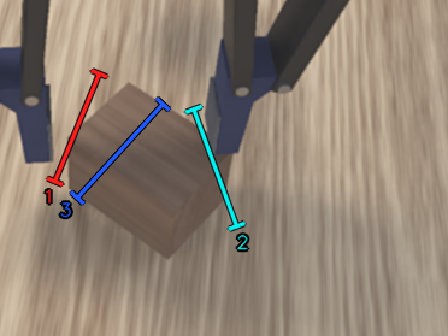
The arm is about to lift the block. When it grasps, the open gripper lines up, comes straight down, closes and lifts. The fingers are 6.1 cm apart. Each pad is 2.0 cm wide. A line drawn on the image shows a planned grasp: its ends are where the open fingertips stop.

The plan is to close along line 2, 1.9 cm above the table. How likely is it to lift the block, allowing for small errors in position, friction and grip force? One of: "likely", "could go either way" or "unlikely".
unlikely
